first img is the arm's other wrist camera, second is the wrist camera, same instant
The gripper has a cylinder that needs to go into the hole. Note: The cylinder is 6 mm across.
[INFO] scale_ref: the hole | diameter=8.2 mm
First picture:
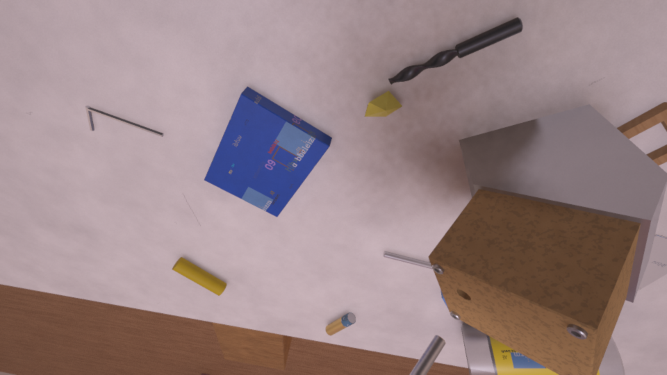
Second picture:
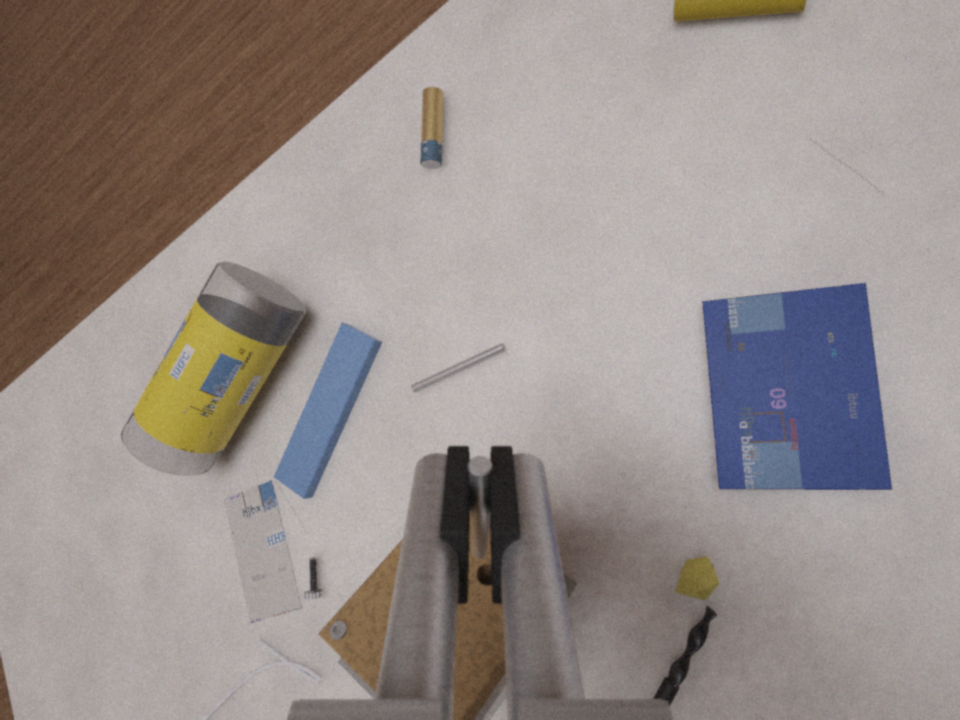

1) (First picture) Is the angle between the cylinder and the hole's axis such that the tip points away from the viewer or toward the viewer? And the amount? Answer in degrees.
0°
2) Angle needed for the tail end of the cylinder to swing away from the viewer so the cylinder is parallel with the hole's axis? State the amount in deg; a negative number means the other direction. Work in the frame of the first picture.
0
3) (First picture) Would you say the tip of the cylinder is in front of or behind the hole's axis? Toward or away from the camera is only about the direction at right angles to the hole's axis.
Behind
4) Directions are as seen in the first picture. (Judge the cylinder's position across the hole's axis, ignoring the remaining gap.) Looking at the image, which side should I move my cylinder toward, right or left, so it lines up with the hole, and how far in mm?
Left, 2.1 mm
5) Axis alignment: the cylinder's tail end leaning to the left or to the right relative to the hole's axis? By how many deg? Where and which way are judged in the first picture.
0°
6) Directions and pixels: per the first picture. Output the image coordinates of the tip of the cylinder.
(440, 338)
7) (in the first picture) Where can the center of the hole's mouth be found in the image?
(463, 294)
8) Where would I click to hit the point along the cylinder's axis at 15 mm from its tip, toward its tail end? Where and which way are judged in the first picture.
(424, 364)
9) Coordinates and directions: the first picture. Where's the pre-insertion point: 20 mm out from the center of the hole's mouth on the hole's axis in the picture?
(443, 325)
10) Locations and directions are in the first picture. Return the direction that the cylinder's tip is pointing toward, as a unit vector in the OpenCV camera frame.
[0.66, -0.64, 0.38]
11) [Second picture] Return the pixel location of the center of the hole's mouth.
(487, 574)
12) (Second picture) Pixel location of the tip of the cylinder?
(480, 550)
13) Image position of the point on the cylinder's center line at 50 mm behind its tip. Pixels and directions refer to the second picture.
(480, 492)
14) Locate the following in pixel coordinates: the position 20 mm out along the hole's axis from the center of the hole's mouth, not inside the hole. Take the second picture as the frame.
(487, 558)
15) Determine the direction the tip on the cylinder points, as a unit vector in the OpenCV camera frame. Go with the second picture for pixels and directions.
[0.00, 0.61, 0.80]
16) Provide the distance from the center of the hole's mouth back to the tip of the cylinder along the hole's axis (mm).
26.0 mm
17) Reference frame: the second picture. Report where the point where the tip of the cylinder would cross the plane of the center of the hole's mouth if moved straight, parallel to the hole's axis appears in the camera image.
(480, 572)
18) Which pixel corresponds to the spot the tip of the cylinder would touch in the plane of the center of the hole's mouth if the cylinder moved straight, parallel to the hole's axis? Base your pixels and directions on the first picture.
(466, 298)
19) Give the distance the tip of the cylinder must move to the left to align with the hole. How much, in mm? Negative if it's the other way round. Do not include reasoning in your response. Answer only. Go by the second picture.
-2.8
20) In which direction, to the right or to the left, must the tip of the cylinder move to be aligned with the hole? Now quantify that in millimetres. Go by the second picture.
Right, 2.8 mm
